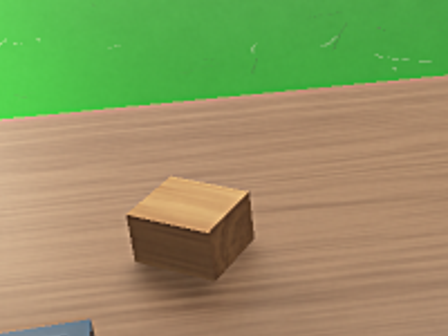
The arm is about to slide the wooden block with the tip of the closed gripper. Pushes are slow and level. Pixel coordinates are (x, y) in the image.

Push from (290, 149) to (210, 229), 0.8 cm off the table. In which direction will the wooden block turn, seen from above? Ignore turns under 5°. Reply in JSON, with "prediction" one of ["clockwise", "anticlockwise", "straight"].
{"prediction": "clockwise"}
